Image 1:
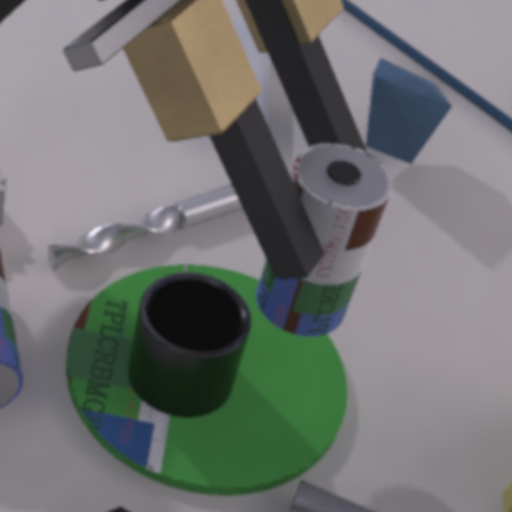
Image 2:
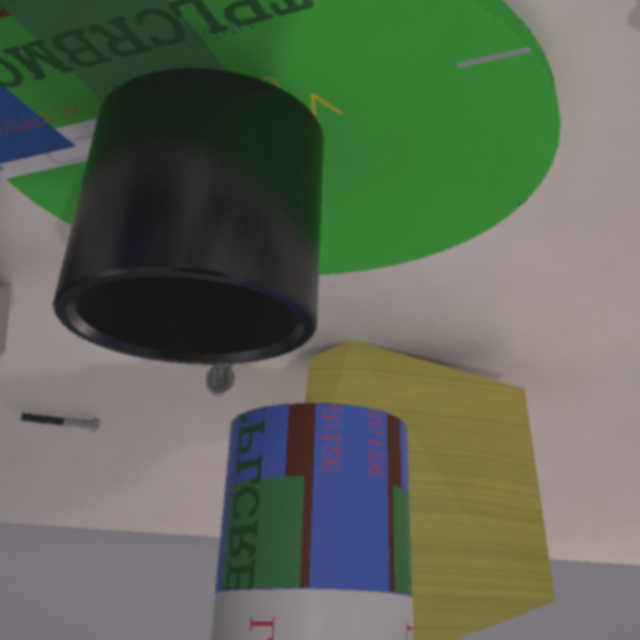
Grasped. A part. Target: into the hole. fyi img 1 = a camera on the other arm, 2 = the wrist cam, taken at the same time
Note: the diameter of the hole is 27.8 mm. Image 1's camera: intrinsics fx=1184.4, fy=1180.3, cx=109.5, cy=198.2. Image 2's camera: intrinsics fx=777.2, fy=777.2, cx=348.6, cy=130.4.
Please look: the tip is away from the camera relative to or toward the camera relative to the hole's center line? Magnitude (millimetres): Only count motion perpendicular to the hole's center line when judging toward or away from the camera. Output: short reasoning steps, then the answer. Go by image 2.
Image 2: tip at [319, 425], hole at [187, 324]
Image 1: tip at [300, 303], hole at [195, 312]
Let g be the gap along the axis, d the offset away from image 2's camera, and s the offset to the right in image 2
s ≈ 18.9 mm
In image 2 it looks 12.7 mm out along the axis: 0.94 g + 0.34 d - 0.03 s = 12.7
In image 1 it looks 28.4 mm across the axis (right is positive): 0.91 d + 0.41 s = 28.4
Solving: g = 5.9 mm, d = 22.7 mm
Final answer: Away, 22.7 mm
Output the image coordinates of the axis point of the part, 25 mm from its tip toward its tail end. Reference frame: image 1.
[320, 242]
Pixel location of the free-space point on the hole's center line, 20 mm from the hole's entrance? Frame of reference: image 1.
[207, 264]
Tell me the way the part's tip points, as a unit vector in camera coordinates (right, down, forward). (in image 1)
[-0.11, 0.73, 0.68]
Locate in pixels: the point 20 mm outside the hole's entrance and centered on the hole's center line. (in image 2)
[164, 496]
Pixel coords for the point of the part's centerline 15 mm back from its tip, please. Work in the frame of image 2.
[315, 538]
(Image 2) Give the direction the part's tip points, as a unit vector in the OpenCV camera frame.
[0.01, -0.82, 0.57]
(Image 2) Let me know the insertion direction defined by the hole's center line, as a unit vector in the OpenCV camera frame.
[0.01, -0.82, 0.57]
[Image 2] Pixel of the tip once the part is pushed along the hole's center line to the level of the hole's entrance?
[320, 384]
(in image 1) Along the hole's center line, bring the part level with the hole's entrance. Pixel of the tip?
[295, 316]
